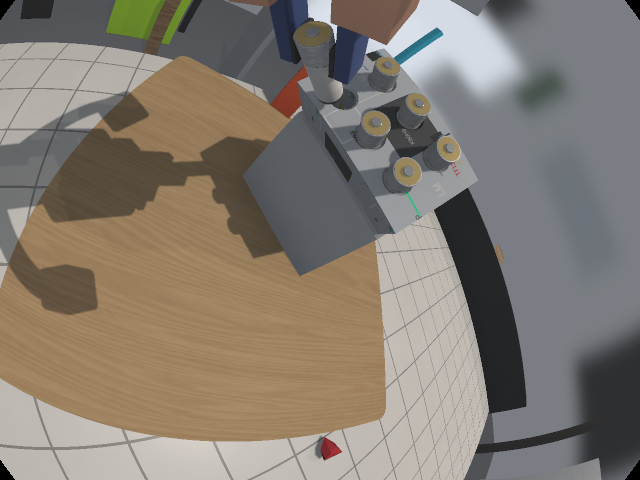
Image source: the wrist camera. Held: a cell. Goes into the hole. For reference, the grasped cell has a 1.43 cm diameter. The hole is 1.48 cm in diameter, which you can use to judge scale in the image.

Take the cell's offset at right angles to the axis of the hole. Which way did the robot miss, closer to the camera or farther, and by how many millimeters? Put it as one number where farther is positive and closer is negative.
-1.6 mm
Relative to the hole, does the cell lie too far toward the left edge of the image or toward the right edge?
It lies too far toward the left edge.
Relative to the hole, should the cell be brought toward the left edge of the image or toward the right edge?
It should be brought toward the right edge.
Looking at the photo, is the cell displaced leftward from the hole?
Yes
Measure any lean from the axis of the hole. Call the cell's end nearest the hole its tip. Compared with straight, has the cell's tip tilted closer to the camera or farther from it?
Farther from the camera.
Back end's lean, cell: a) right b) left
b
